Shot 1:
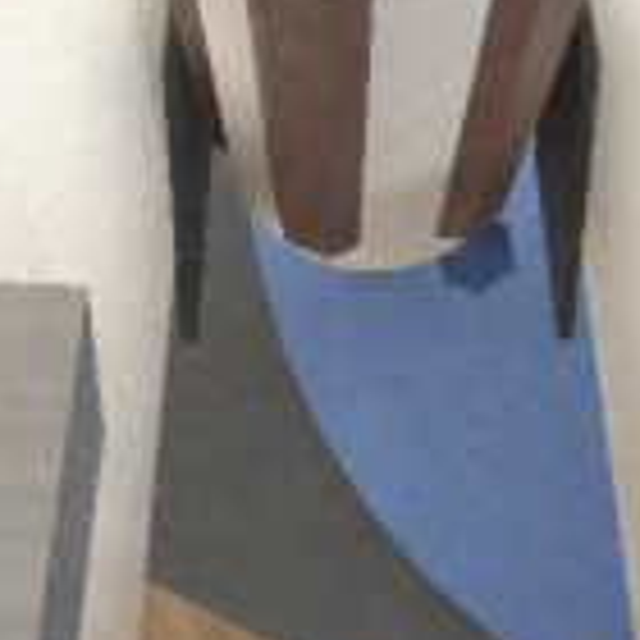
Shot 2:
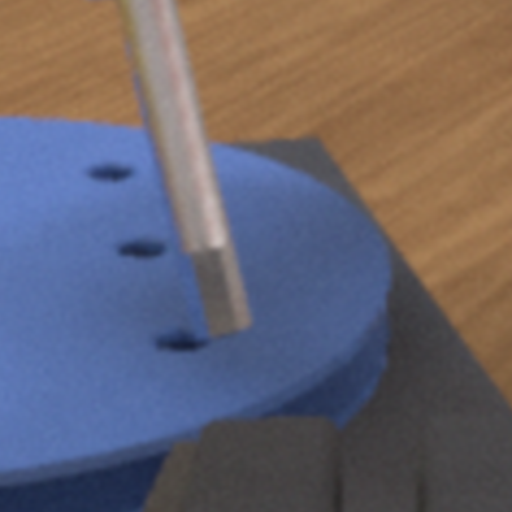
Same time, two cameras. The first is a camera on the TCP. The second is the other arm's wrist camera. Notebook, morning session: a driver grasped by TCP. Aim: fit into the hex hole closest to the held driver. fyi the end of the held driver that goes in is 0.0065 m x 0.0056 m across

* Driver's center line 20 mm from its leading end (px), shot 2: (182, 159)
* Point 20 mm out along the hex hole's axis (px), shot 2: (178, 173)
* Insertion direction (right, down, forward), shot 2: [-0.02, 0.91, 0.42]
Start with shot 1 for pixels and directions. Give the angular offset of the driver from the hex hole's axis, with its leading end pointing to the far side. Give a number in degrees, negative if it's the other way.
+18
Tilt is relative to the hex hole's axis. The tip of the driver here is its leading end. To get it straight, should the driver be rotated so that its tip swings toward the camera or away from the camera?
Toward the camera
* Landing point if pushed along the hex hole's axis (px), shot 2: (224, 361)
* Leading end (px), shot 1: (364, 257)
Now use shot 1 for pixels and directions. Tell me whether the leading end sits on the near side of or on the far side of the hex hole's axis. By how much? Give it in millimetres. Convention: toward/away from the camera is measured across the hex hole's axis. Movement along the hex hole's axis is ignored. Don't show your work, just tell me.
7.0 mm to the far side
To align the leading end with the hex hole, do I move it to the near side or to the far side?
Near side
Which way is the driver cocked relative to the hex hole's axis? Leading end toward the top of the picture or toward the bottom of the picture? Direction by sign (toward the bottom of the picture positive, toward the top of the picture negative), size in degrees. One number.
+11
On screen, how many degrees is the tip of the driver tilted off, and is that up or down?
11°, down
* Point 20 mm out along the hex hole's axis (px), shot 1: (389, 207)
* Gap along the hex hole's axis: 3.2 mm
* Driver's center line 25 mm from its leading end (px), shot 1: (369, 189)
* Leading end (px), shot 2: (224, 335)
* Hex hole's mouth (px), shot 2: (182, 338)
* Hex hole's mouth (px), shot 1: (473, 251)
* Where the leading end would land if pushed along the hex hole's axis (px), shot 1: (377, 263)
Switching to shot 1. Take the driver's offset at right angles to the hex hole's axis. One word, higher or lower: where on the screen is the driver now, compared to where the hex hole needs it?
lower
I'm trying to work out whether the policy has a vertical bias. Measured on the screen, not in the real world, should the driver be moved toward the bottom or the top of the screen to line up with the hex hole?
Top
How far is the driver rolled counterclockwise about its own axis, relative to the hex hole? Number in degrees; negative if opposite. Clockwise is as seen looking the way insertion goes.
+24
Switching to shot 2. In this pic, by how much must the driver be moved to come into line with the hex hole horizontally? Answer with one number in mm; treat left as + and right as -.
+4.8 mm
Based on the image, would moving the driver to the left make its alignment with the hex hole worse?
No
